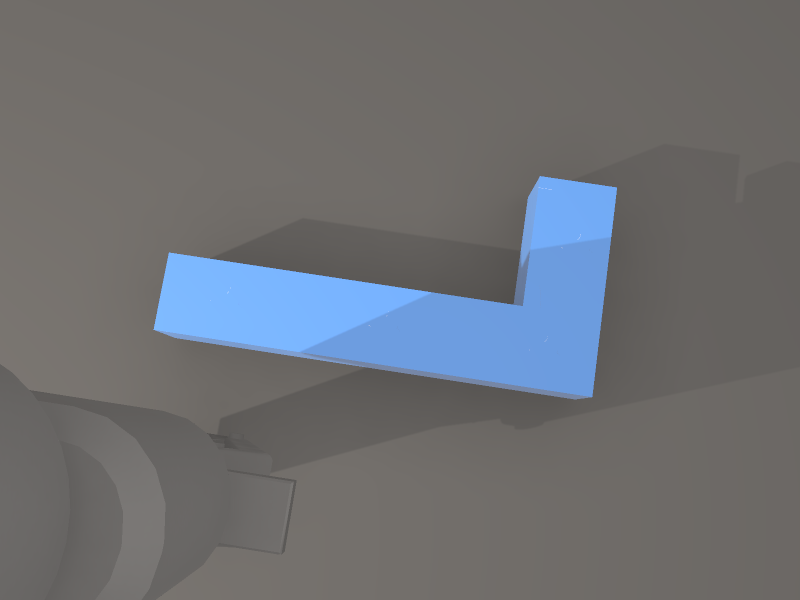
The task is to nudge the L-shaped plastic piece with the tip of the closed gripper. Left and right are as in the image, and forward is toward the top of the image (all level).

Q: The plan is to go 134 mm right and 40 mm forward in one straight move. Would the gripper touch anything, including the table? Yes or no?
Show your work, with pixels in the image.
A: Path of the gripper's tip: [200, 458] to [577, 346]
Height above the table: 8 mm to 8 mm
After 76 mm, a finger hits the L-shaped plastic piece at [408, 372].
Answer: Yes
